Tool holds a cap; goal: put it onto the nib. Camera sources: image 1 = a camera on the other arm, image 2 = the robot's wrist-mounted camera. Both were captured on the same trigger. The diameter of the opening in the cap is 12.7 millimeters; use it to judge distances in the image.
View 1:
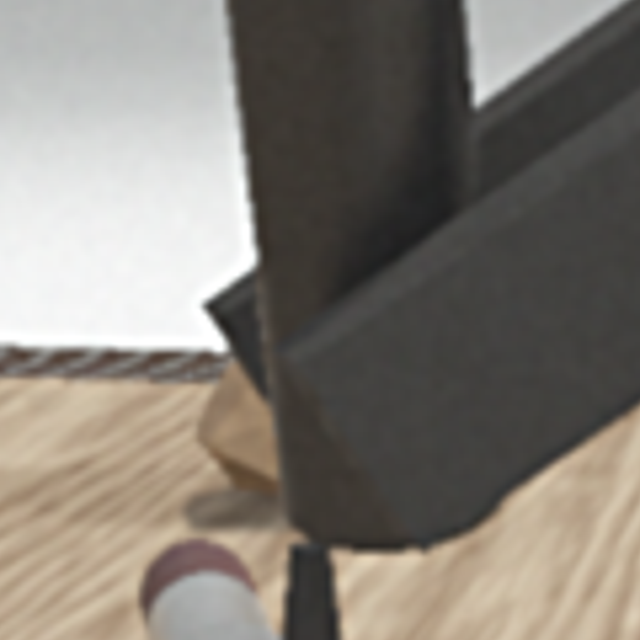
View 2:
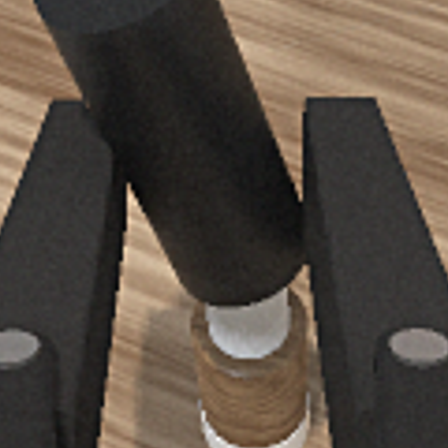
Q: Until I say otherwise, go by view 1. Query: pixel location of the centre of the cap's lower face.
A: (393, 501)
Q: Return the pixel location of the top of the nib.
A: (310, 545)
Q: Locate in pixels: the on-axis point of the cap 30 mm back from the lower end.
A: (357, 129)
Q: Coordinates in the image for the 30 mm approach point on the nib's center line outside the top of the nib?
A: (304, 144)
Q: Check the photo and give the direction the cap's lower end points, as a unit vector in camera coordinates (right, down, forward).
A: [0.14, 0.88, 0.45]
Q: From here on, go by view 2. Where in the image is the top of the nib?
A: (241, 215)
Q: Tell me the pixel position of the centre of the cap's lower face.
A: (243, 249)
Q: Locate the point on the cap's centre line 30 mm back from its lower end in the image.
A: (162, 74)
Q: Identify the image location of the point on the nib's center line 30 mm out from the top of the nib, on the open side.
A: (229, 64)
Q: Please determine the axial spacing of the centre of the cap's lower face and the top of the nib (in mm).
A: 3 mm
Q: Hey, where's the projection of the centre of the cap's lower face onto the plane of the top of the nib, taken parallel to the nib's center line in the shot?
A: (244, 262)
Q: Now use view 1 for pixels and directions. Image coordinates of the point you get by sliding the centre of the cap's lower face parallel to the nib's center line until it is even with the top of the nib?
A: (393, 539)
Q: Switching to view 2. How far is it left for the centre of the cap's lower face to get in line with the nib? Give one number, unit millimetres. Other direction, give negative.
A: 0
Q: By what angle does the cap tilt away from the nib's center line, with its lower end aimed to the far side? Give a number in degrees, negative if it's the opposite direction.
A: -9
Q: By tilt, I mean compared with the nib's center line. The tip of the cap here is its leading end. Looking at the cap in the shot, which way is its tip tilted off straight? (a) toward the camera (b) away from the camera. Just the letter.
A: a
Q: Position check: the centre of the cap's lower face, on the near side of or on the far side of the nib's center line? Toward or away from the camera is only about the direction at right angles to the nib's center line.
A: Near side
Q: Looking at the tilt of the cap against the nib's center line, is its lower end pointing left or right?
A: Right
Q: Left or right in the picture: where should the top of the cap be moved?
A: Right
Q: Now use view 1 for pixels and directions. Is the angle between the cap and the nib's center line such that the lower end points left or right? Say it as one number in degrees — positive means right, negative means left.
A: +5
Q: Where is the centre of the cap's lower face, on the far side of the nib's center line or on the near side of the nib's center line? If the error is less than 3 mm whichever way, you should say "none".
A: none
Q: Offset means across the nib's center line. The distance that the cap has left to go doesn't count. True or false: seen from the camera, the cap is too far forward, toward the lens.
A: False
